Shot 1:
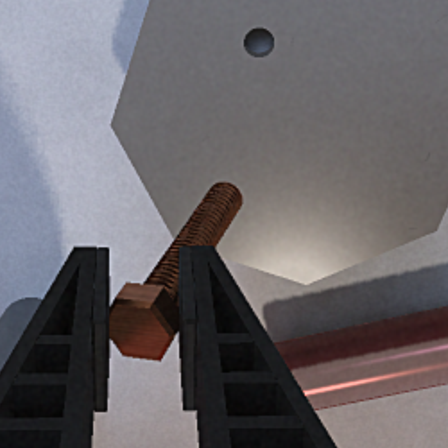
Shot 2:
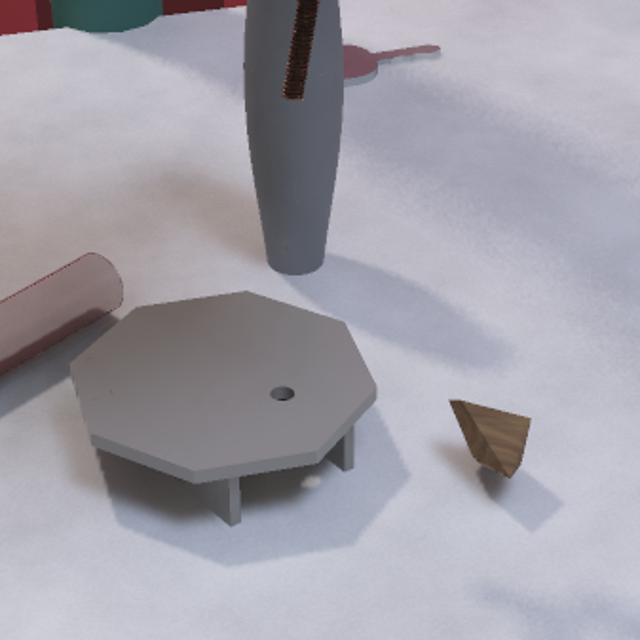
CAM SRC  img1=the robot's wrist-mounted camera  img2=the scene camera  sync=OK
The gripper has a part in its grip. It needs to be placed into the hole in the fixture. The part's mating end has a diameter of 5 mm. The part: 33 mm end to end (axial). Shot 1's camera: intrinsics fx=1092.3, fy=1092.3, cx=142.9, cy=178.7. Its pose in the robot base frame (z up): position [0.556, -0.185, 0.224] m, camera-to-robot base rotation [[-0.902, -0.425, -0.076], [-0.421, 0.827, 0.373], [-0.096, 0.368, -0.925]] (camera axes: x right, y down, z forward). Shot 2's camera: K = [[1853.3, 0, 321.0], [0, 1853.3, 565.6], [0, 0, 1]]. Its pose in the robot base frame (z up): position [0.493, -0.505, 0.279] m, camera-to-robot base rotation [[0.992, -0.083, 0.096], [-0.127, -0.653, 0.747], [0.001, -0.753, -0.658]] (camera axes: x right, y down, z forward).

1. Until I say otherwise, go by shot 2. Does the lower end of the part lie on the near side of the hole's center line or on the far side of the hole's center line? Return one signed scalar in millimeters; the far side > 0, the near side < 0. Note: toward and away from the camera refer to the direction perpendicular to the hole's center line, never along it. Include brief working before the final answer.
Shot 2: leading end at [292, 97], hole at [282, 393]
Shot 1: leading end at [226, 196], hole at [259, 42]
Let g be the gap along the axis, d the offset away from shot 2's camera, and s the offset to the right in shot 2
s ≈ 3.2 mm
In shot 2 it looks 64.8 mm out along the axis: 0.81 g + 0.59 d = 64.8
In shot 1 it looks 20.5 mm out along the axis: 0.25 g + 0.8 d - 0.54 s = 20.5
Solving: g = 77.4 mm, d = 3.6 mm
So: 3.6
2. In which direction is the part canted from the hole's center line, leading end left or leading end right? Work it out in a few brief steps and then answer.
Leading end at [292, 97]
20 mm back along its center line: [307, 6]
If it were straight, that would be at [291, 11]
The difference has a component of 16.8 px right
At about 4.67 px/mm, that's 16.8 / 4.67 = 3.6 mm
Its rear end leans asin(3.6 / 20) = 10° that way, so its leading end points left
So: Left
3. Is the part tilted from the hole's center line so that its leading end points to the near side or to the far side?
Near side
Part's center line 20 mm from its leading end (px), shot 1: [175, 272]
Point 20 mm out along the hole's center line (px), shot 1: [259, 70]
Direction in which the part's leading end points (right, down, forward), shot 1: [0.36, -0.44, 0.82]
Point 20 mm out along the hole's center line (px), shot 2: [281, 325]
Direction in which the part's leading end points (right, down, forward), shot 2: [-0.18, 0.87, 0.45]
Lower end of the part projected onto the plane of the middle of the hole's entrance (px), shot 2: [295, 385]
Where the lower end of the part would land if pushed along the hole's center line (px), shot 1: [236, 48]
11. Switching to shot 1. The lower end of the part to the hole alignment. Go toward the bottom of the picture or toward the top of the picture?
Up
